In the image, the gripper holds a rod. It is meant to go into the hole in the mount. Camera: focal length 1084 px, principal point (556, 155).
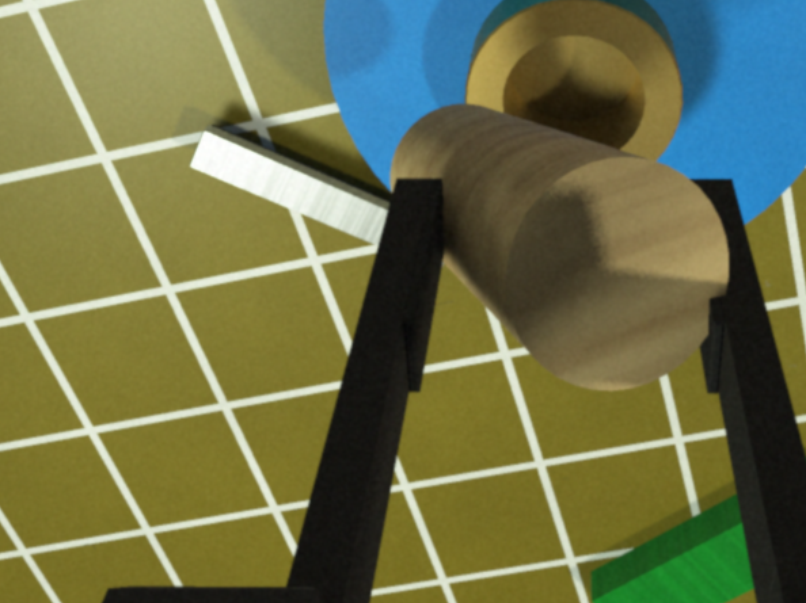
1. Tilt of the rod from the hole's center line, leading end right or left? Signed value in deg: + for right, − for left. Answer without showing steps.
-16.0
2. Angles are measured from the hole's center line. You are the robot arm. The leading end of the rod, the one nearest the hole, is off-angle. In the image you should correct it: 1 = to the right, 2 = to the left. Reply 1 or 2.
1
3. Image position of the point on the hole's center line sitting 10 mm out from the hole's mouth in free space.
(574, 126)
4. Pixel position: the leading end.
(462, 176)
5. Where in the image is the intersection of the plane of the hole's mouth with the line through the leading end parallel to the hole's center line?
(475, 99)
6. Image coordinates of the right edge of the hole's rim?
(644, 107)
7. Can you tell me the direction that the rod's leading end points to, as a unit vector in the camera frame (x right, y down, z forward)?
[-0.30, -0.12, 0.95]
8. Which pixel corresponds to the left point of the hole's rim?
(502, 96)
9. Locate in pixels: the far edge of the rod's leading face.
(465, 247)
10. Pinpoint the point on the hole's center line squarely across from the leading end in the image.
(575, 179)
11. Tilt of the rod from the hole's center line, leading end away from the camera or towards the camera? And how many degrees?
away, 22.1 degrees
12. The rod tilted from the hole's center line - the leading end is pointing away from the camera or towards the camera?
away
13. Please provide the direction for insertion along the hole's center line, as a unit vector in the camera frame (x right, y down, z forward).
[0.01, -0.47, 0.88]
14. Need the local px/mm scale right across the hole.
5.5
